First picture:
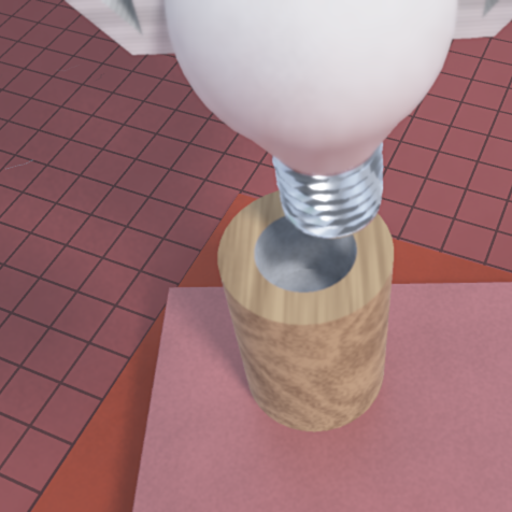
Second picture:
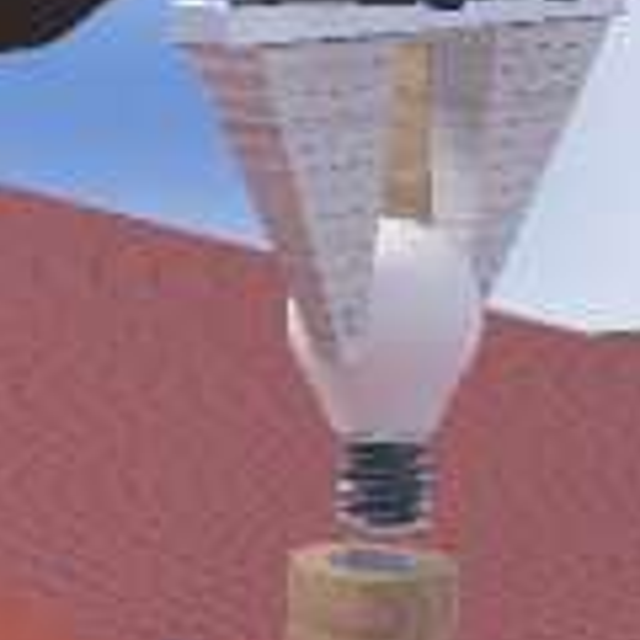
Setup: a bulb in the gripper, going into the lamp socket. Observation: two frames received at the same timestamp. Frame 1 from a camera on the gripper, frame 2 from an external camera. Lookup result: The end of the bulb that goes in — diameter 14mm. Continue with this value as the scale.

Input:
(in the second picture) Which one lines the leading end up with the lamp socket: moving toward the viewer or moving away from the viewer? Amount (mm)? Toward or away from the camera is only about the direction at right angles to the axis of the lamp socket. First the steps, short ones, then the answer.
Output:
The second picture: leading end at (384, 526), lamp socket at (375, 561)
The first picture: leading end at (332, 199), lamp socket at (305, 250)
Let g be the gap along the axis, d the offset away from the second picture's camera, and s the offset to the right in the second picture
s ≈ 1.0 mm
In the second picture it looks 5.1 mm out along the axis: 0.98 g + 0.22 d = 5.1
In the first picture it looks 4.3 mm across the axis (right is positive): -0.89 d - 0.45 s = 4.3
Solving: g = 6.4 mm, d = -5.3 mm
So: 5.3 mm away

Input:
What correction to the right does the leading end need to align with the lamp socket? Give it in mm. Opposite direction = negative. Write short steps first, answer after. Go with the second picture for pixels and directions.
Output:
Leading end at (384, 526), lamp socket at (375, 561)
Gap along the axis ≈ 6.4 mm
Pushed straight in, it lands at (381, 569)
Its miss has a component of 7.0 px to the right
Scale that way ≈ 6.86 px/mm
Offset = 7.0 / 6.86 = 1.0 mm
So: -1.0

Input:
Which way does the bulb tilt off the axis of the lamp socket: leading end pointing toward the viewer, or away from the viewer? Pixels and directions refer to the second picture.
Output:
toward
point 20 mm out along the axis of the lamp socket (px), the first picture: (296, 144)
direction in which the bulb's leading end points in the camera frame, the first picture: [0.08, 0.50, 0.86]
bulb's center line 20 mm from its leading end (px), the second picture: (384, 390)
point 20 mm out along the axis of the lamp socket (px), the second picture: (382, 428)
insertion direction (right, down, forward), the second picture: [-0.03, 0.98, 0.19]
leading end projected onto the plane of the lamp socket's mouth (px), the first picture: (333, 230)

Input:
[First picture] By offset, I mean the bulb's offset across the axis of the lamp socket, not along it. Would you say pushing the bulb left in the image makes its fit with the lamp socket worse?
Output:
No

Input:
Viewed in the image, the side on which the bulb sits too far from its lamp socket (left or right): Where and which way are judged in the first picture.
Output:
Right
